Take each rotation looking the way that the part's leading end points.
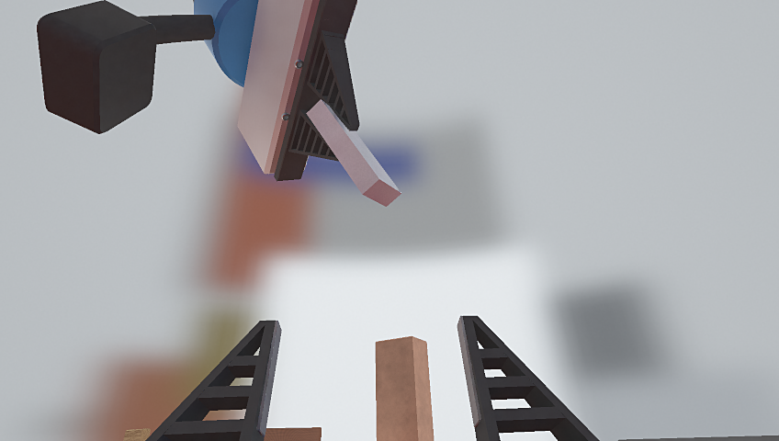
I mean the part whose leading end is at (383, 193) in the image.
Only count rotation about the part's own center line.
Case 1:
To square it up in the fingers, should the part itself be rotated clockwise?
Yes
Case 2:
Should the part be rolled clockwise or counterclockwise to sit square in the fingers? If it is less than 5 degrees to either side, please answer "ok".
Clockwise
